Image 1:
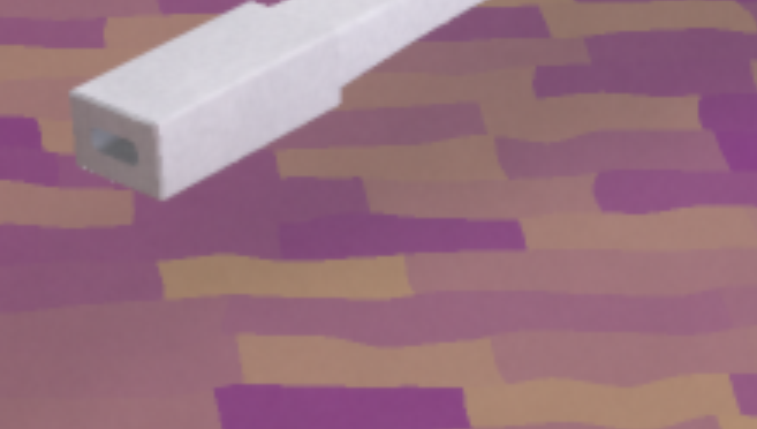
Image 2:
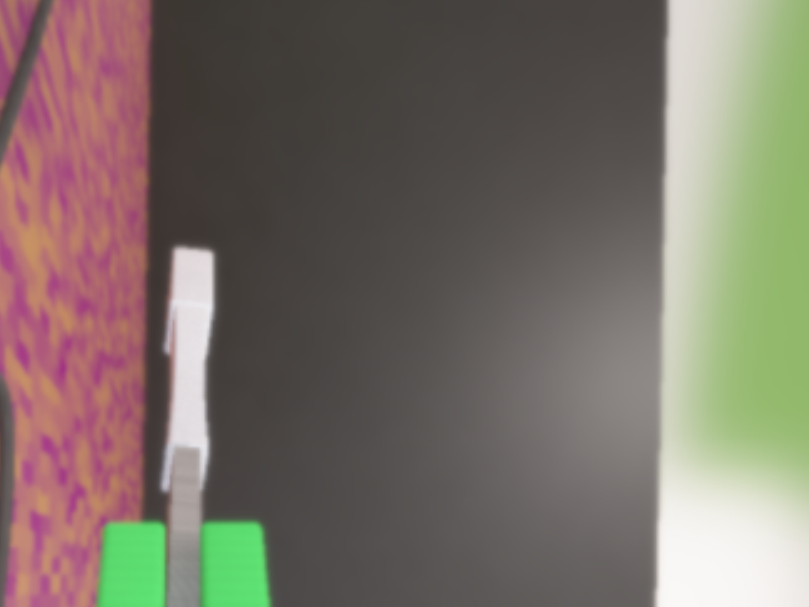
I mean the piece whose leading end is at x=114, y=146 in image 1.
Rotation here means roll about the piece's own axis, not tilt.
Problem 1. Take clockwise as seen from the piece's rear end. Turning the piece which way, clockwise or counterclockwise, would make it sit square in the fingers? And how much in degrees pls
6° counterclockwise

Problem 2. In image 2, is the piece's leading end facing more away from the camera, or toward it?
away
